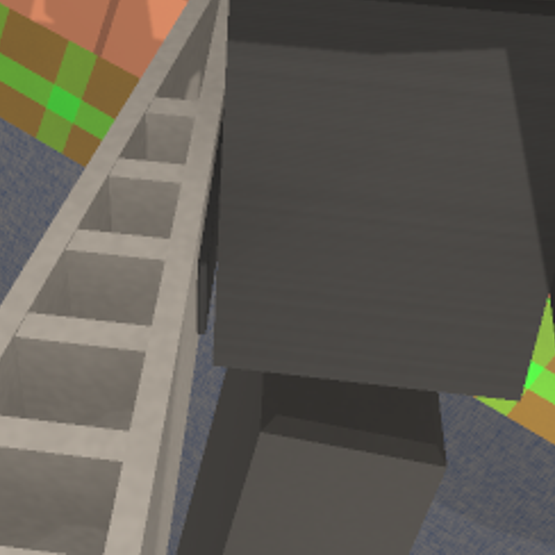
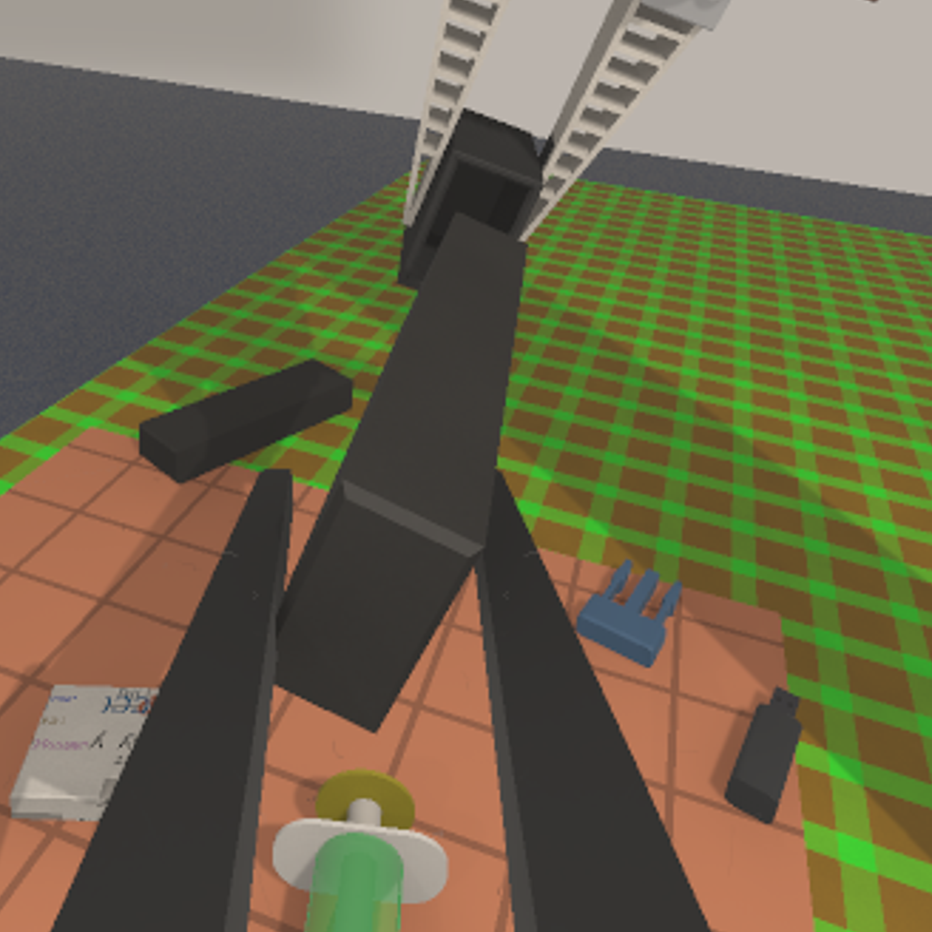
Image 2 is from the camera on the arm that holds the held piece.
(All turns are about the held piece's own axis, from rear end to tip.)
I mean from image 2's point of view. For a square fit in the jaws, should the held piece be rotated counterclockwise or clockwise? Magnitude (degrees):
counterclockwise, 23 deg
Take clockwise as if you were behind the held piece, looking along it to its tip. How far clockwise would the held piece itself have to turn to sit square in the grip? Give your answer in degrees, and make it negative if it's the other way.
-23
